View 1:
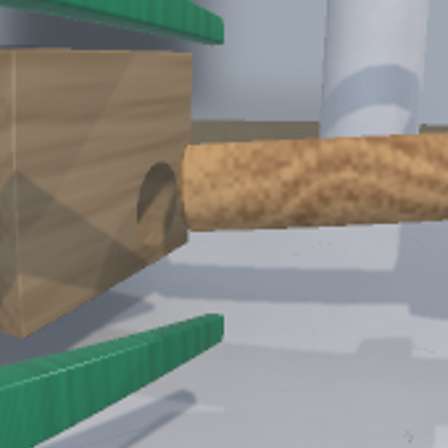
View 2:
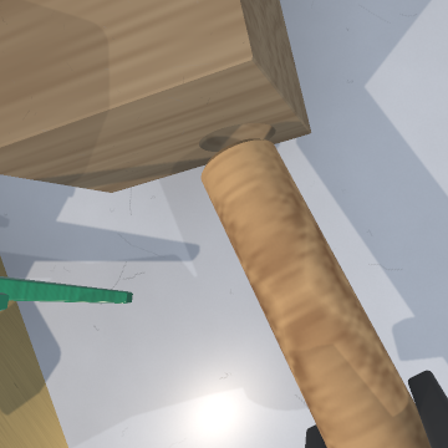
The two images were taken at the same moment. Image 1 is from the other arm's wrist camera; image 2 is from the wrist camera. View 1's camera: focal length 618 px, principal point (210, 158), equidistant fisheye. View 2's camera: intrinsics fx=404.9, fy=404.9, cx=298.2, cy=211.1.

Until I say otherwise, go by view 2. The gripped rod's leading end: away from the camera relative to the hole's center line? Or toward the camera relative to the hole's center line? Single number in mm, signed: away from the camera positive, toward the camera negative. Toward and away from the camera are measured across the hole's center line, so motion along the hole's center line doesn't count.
-5.6
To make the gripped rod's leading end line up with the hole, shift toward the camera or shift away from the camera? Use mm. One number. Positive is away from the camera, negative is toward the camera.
5.6
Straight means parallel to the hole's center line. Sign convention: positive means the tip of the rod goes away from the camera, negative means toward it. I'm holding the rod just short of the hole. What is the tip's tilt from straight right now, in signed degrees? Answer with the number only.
10.8
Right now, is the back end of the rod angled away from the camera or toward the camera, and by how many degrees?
Toward the camera, 10.8 degrees
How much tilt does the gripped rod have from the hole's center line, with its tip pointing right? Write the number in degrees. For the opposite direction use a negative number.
-13.4
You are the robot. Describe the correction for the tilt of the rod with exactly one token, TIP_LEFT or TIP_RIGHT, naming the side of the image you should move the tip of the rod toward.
TIP_RIGHT
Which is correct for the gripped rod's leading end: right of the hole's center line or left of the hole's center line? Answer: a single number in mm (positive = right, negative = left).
-1.8
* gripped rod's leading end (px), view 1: (184, 188)
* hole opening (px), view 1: (158, 204)
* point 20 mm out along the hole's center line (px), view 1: (217, 212)
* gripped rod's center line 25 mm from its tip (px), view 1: (267, 185)
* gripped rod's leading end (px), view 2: (236, 159)
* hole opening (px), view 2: (237, 138)
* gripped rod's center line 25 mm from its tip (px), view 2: (270, 225)
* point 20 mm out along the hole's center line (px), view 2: (250, 194)
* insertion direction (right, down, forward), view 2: [-0.22, -0.97, 0.12]
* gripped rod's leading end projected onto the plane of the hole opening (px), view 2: (231, 134)
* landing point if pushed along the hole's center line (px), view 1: (158, 185)
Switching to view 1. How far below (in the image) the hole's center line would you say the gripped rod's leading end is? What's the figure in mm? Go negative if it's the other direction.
-5.8
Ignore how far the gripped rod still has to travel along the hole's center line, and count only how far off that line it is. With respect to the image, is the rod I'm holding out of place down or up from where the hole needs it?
up
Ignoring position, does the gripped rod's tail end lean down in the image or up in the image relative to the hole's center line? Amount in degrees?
up, 9.5°
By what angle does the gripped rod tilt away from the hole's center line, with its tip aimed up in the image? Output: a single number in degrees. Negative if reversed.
-9.5
